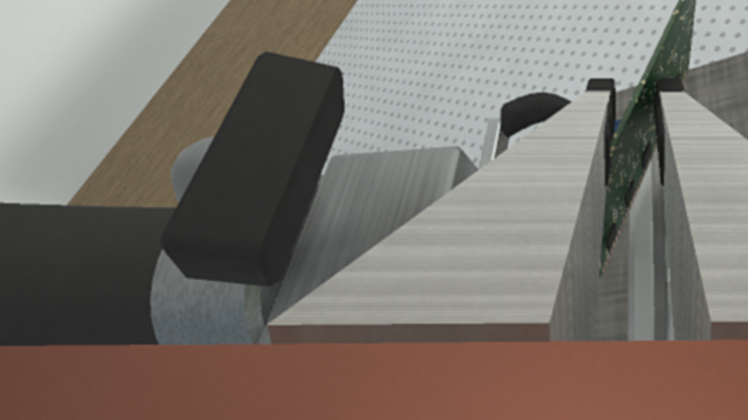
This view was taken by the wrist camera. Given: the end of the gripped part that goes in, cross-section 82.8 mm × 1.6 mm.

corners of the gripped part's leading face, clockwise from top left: (683,73), (687,74), (603,272), (598,270)
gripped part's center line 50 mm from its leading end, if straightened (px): (650,67)
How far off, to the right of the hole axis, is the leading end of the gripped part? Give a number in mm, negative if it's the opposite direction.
-4
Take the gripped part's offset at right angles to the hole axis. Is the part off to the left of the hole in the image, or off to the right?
It's off to the left.
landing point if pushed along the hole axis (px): (647,169)
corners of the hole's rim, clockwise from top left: (650,113), (661,113), (669,368), (655,368)
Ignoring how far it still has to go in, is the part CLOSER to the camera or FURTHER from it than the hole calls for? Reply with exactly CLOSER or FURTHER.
FURTHER
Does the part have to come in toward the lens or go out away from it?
in
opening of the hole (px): (658,223)
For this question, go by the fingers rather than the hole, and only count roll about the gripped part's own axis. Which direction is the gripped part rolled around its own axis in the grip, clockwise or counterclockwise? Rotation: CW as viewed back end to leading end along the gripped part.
clockwise
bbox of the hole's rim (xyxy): [650, 113, 669, 368]
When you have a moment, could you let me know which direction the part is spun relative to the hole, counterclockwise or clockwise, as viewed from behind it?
Clockwise
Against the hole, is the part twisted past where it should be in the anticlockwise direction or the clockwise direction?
clockwise
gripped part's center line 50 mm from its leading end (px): (649,67)
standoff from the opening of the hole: 6 mm
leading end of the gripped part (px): (648,161)
